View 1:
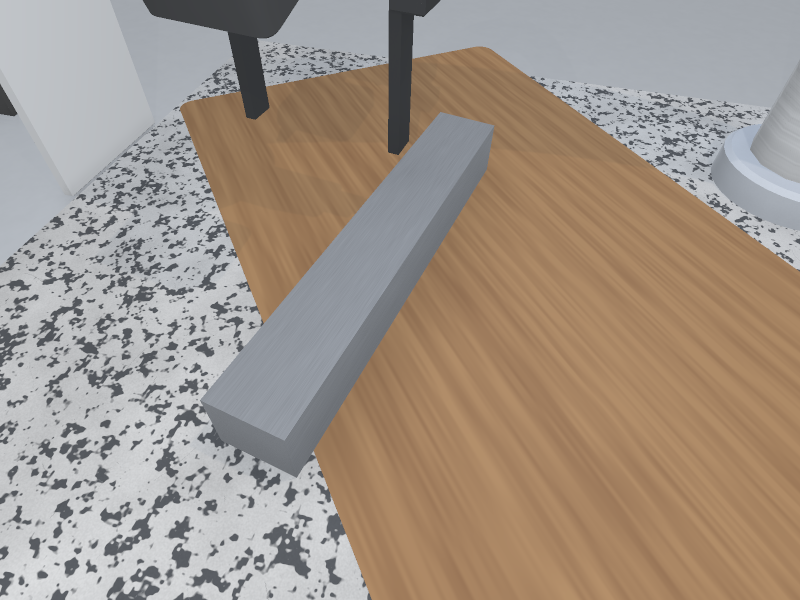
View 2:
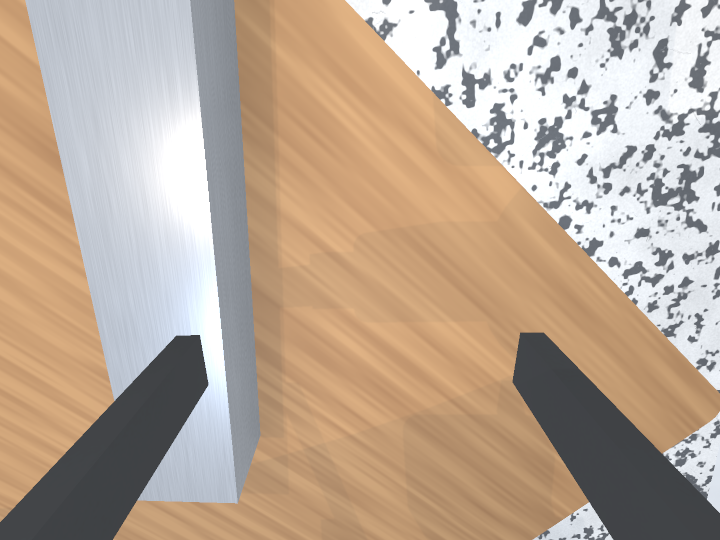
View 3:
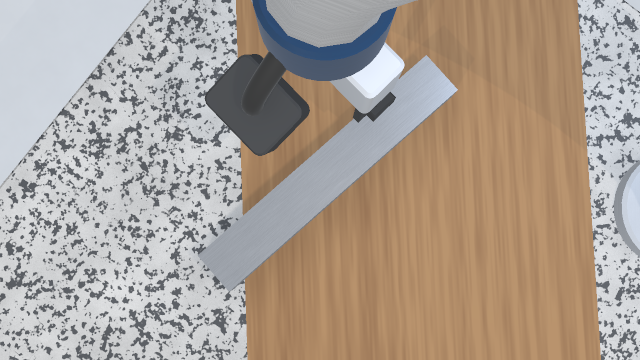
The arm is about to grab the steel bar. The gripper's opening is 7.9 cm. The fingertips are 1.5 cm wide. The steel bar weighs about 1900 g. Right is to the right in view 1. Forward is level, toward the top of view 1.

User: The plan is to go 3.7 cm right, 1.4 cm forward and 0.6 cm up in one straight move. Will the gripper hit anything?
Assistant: No
